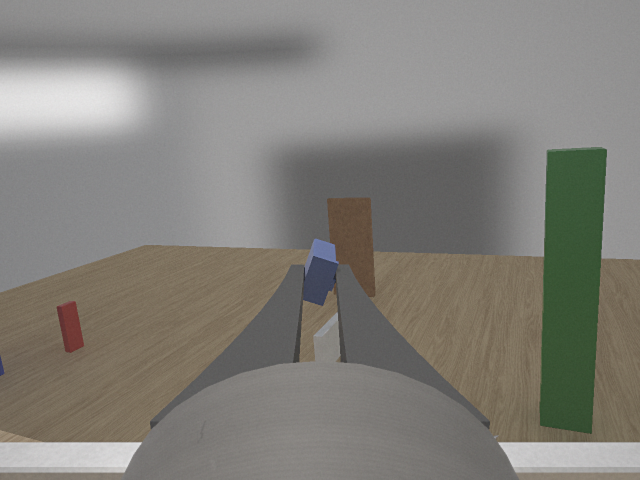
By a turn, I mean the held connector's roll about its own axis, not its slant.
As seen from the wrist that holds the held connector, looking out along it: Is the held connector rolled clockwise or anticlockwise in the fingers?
clockwise
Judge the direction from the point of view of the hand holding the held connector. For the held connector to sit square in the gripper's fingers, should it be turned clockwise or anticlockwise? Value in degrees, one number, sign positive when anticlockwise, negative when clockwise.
19
